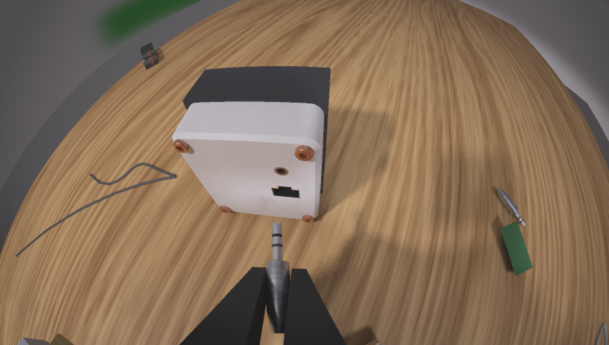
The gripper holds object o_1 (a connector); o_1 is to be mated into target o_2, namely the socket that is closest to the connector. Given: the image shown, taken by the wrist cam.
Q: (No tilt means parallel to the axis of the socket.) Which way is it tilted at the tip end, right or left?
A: left

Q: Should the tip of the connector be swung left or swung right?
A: It should be swung right.

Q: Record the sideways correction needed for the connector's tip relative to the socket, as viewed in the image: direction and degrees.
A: Right, 9°

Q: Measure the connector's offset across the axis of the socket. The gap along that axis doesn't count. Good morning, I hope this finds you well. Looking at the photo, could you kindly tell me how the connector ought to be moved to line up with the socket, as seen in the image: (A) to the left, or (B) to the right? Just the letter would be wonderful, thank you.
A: A

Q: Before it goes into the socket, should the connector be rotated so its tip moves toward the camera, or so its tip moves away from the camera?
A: It should be rotated so its tip moves toward the camera.

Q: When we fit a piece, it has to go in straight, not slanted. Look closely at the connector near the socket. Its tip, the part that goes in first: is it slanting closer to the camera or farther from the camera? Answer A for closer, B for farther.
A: B

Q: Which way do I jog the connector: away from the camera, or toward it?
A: away
